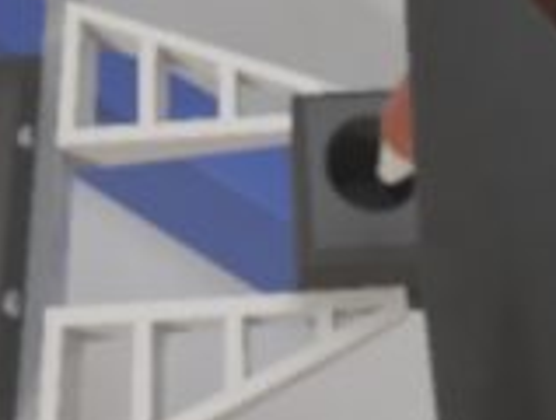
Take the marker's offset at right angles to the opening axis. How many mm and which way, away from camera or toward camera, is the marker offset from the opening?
10 mm toward the camera.
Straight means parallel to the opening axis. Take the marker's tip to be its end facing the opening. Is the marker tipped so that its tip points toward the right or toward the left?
Its tip points toward the left.
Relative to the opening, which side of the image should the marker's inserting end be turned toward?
Right
